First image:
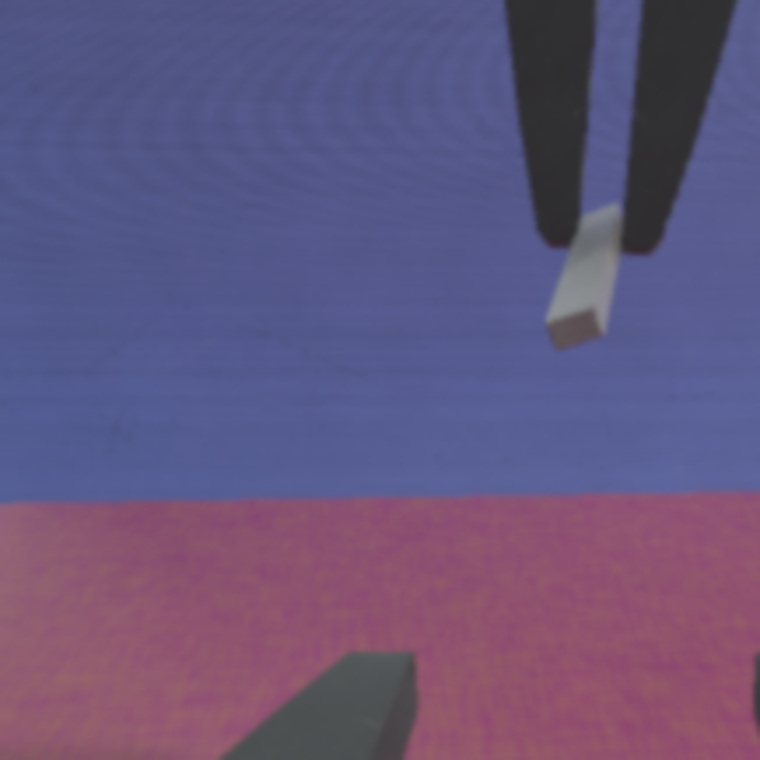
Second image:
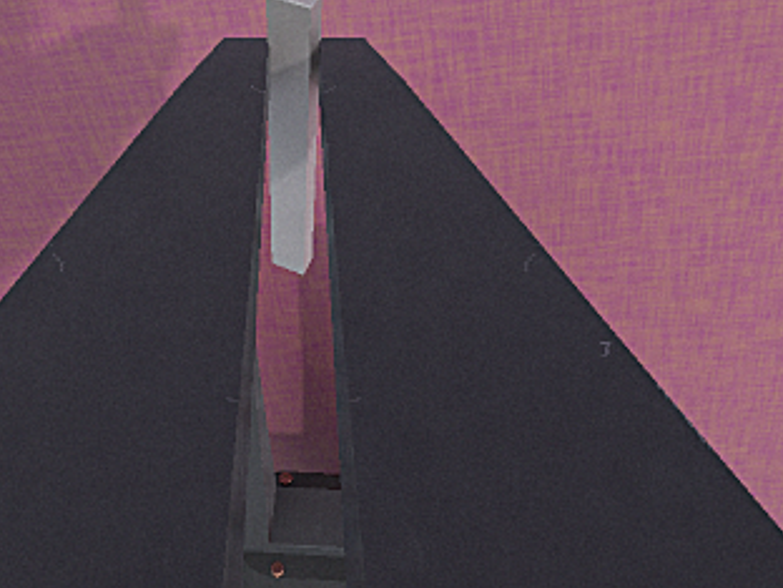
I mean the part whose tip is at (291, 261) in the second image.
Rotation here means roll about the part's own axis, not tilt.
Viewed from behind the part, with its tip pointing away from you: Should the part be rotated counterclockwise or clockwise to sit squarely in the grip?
counterclockwise
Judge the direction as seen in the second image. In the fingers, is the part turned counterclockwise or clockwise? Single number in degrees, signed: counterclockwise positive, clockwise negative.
-24
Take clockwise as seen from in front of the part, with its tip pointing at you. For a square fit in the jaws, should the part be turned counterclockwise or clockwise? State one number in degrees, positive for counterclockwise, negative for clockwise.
-24
